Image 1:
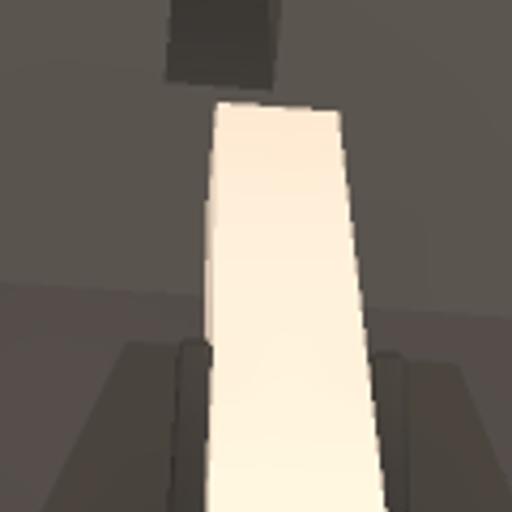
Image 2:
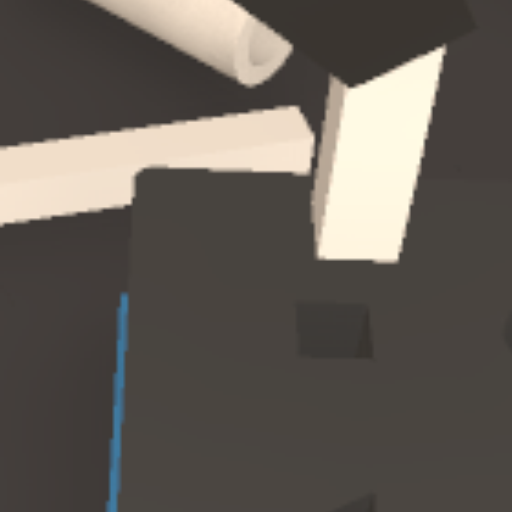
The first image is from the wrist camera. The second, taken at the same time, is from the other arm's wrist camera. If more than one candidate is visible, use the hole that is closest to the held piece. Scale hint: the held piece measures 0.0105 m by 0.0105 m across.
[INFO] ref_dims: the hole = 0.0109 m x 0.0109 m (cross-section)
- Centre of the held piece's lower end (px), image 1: (271, 161)
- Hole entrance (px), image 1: (223, 36)
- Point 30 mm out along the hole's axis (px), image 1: (221, 178)
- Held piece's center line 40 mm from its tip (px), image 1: (283, 431)
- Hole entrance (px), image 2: (333, 329)
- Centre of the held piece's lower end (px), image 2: (353, 231)
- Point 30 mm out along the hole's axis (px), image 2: (364, 174)
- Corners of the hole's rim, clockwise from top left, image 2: (294, 301), (367, 303), (374, 359), (298, 357)
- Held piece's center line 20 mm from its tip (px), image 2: (376, 111)
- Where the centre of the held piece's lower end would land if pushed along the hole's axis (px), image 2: (329, 352)
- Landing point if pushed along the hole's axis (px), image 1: (267, 50)

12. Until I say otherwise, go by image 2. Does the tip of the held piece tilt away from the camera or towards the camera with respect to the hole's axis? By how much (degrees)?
0°

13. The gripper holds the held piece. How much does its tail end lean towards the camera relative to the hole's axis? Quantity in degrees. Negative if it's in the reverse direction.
0

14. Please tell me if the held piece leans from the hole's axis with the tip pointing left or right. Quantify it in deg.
0°

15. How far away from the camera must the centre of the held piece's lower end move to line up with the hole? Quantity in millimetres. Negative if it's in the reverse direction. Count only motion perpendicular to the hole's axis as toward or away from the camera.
+4.5

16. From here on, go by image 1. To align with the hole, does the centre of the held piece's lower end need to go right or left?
Left
